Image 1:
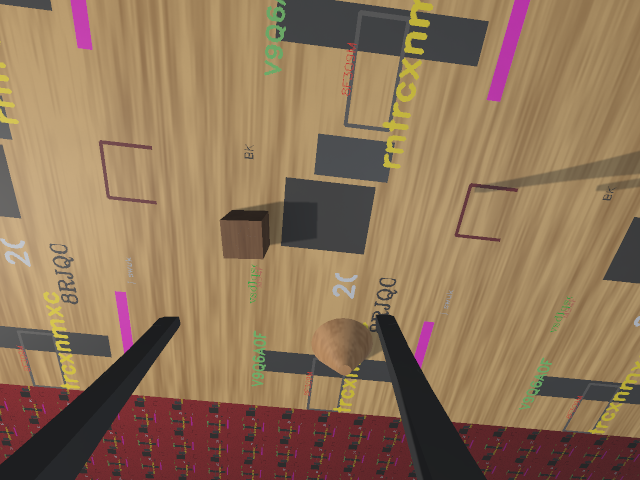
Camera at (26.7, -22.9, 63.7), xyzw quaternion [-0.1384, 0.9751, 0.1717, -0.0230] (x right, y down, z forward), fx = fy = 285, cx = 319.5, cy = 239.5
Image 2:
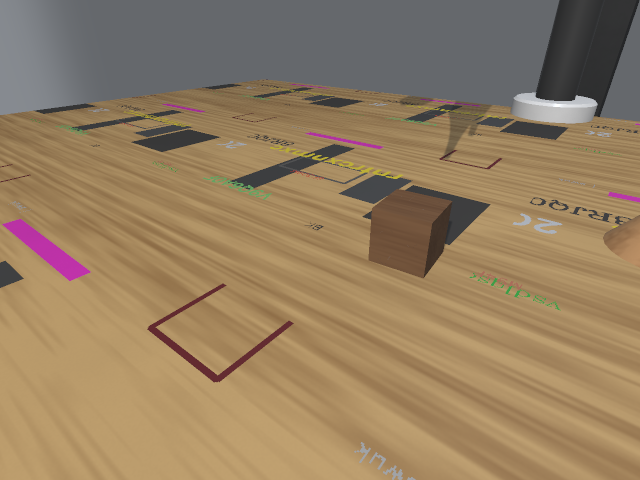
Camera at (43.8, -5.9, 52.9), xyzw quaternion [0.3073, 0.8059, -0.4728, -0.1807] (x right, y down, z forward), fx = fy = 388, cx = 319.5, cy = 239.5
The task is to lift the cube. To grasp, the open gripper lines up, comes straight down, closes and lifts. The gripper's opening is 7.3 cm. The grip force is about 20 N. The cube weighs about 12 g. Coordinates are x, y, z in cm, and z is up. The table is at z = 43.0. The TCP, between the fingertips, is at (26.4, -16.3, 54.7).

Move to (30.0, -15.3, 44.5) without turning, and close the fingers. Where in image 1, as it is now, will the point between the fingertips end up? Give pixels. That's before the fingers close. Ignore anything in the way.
(246, 232)

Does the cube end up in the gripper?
Yes.

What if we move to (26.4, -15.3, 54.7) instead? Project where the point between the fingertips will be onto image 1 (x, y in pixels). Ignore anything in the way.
(271, 339)

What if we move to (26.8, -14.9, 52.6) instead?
(269, 313)

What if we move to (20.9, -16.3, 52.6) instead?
(400, 320)

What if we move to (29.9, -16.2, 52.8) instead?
(203, 273)

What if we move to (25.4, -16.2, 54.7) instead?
(303, 327)

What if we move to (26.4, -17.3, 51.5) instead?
(292, 259)

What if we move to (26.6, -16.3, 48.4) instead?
(290, 251)

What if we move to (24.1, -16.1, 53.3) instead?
(335, 316)
